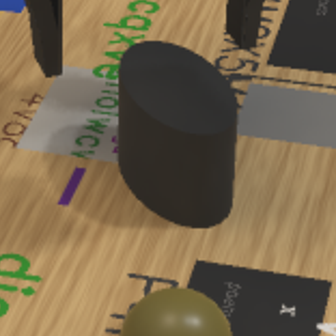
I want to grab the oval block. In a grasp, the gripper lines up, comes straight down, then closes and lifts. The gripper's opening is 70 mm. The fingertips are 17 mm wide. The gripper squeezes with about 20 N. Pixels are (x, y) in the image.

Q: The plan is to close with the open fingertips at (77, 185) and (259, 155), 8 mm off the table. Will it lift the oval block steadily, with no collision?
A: Yes
